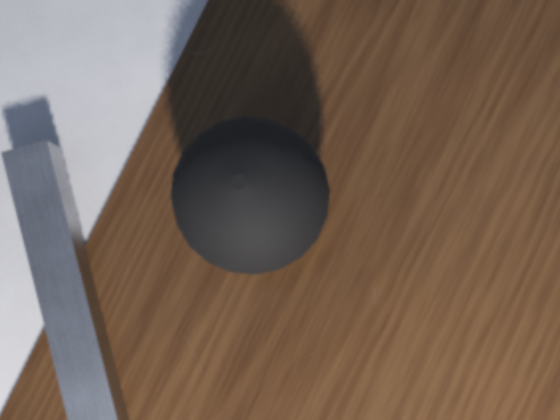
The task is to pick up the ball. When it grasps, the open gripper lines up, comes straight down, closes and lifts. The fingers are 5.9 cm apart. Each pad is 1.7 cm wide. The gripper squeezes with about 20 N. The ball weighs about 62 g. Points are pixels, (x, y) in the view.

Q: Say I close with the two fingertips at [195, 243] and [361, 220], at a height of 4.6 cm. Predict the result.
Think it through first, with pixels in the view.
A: Way in: a finger hits the ball at [190, 217].
Answer: A finger hits the ball on the way in.
